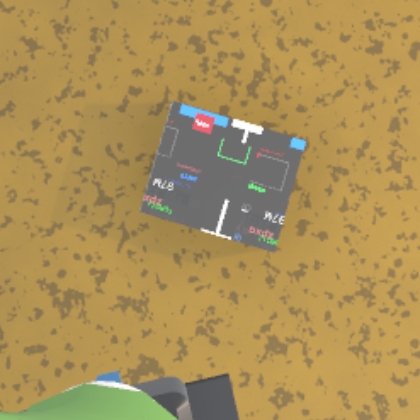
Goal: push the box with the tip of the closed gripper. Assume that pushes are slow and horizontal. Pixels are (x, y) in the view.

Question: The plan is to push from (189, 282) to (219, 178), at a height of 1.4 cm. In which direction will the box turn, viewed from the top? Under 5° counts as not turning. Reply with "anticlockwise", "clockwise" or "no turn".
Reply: no turn
